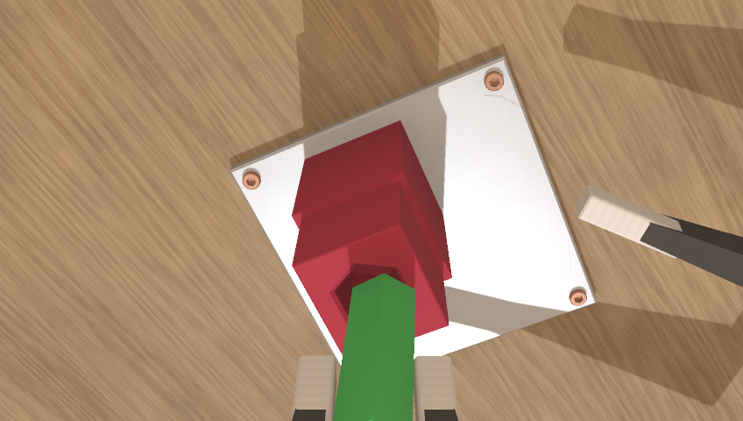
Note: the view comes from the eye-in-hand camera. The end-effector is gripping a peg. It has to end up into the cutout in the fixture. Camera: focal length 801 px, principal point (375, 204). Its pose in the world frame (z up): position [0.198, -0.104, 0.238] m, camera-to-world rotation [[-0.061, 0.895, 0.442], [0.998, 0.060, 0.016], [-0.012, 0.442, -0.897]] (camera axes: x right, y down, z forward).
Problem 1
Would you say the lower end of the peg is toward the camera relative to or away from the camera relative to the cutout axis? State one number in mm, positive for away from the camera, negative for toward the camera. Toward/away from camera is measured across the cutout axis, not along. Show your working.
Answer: Tip at (383, 303), cutout at (372, 297)
Gap along the axis ≈ 4.1 mm
Pushed straight in, it lands at (383, 294)
Its miss has a component of 2.5 px toward the camera
Scale that way ≈ 3.4 px/mm
Offset = 2.5 / 3.4 = 0.7 mm
Answer: -0.7
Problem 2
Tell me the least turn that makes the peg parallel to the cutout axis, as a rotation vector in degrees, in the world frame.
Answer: [-3, -1, 0]
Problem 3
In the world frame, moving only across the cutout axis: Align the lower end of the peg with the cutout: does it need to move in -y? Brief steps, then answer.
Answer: Move right ≈ -3.0 mm, along [-0.05, 1.00, 0.00]
Move away from the camera ≈ 0.8 mm, along [1.00, 0.05, 0.00]
y: -3.0 × 1.0 + 0.8 × 0.05 = -3.0 mm
Answer: Yes
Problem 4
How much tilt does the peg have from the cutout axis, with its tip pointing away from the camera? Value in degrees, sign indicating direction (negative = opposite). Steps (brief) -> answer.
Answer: Tip at (383, 303)
30 mm back along its center line: (377, 384)
If it were straight, that would be at (383, 382)
The difference has a component of 2.2 px away from the camera
At about 3.79 px/mm, that's 2.2 / 3.79 = 0.6 mm
Its rear end leans asin(0.6 / 30) = 1° that way, so its tip points toward the camera
Answer: -1
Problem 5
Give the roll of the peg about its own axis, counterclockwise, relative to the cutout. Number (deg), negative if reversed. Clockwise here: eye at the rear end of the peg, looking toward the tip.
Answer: -24
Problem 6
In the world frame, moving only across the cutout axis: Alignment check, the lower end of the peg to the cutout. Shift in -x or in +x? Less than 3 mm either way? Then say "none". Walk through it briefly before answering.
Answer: Move right ≈ -3.0 mm, along [-0.05, 1.00, 0.00]
Move away from the camera ≈ 0.8 mm, along [1.00, 0.05, 0.00]
x: -3.0 × -0.05 + 0.8 × 1.0 = 1.0 mm
Answer: none
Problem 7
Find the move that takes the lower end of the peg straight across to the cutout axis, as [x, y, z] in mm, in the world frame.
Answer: [0.9, -2.9, 0.0]
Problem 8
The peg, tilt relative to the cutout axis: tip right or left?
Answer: Right
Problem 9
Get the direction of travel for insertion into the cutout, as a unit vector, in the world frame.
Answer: [0.00, 0.00, -1.00]
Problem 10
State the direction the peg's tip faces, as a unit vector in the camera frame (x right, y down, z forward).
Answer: [0.06, -0.46, 0.89]
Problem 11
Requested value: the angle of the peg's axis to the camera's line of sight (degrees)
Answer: 34
